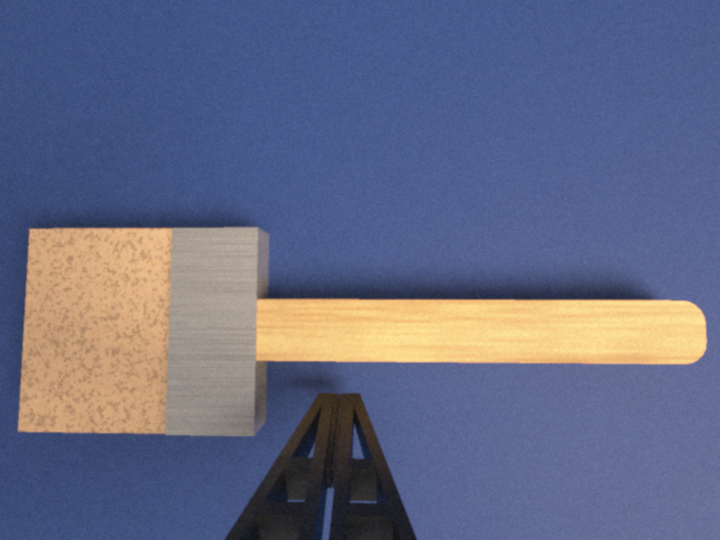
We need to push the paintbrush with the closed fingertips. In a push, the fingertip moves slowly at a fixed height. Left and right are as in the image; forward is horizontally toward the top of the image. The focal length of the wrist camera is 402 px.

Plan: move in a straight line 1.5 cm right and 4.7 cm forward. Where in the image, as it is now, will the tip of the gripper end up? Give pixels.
[388, 247]

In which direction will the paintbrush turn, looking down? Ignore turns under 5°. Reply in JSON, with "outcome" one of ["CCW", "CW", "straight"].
{"outcome": "CCW"}
